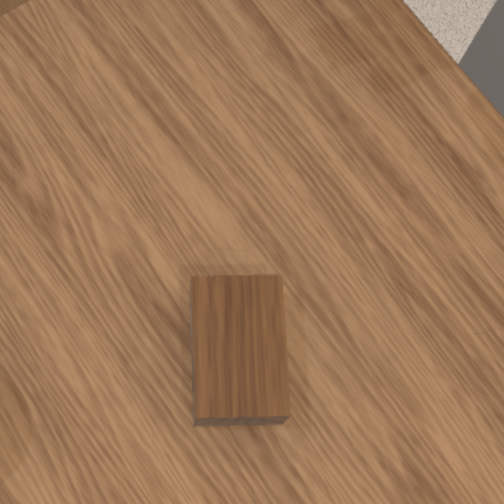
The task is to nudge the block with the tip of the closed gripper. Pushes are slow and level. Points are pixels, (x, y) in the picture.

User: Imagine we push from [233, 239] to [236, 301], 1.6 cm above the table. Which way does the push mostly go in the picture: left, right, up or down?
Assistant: down

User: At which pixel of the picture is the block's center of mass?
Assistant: [237, 351]

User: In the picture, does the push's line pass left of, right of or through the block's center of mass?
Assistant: Through it

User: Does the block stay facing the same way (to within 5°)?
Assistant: Yes.
